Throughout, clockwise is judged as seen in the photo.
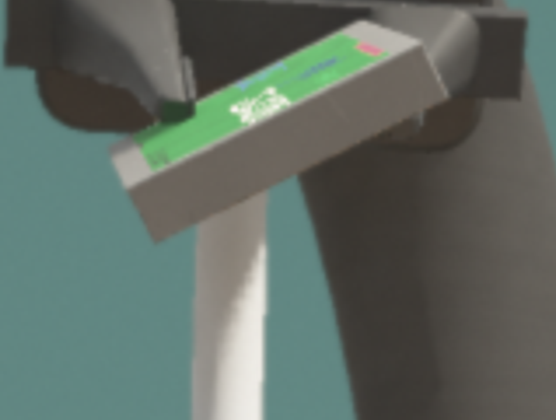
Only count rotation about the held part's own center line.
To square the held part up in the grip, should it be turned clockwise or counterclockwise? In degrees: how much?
Clockwise, 30°
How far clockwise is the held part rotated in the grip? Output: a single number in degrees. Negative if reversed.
-30
